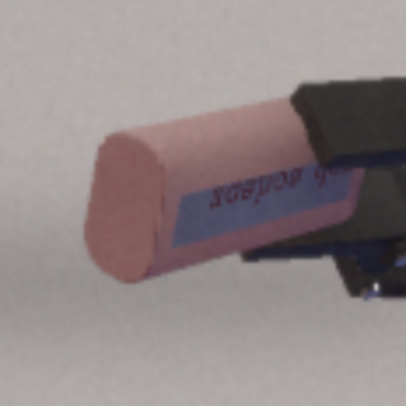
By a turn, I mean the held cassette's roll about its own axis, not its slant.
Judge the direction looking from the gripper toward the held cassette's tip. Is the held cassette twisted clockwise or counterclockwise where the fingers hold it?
Clockwise
